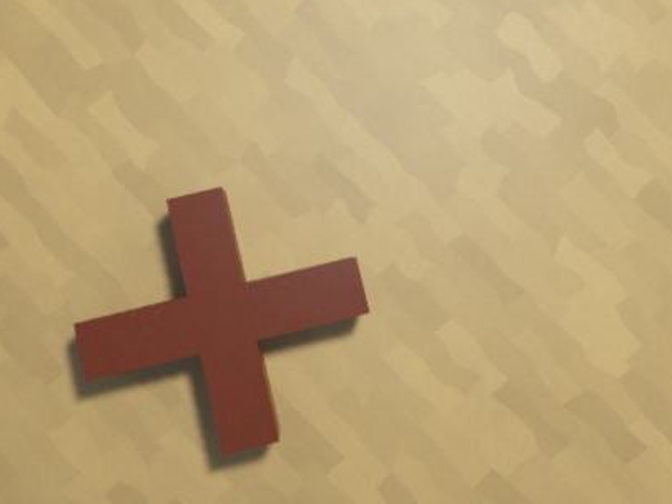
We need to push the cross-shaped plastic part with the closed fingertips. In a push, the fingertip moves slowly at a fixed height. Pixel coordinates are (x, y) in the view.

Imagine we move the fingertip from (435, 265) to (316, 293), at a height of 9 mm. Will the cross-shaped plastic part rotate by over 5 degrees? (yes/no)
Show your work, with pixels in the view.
In the view, it goes mostly left.
The center of mass is at (224, 316).
The push's line passes through the center of mass.
Pushing left, through the center of mass, slides it with almost no turn.
Answer: no
